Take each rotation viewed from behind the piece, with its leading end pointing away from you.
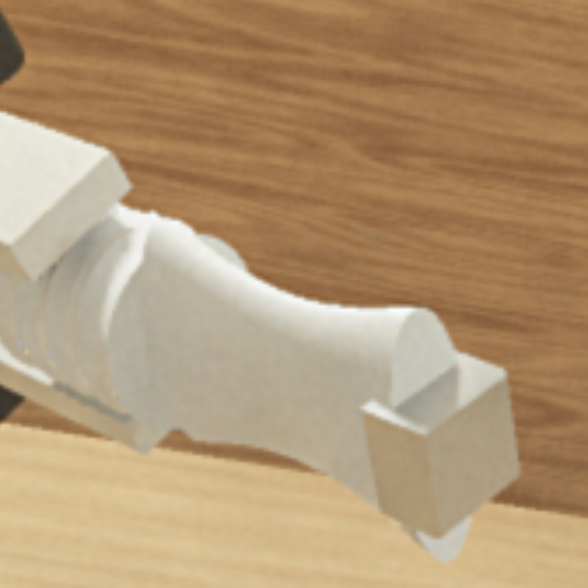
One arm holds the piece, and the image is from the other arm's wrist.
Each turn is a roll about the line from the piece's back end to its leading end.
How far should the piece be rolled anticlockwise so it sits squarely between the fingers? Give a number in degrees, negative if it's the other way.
-17

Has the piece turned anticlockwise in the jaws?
Yes
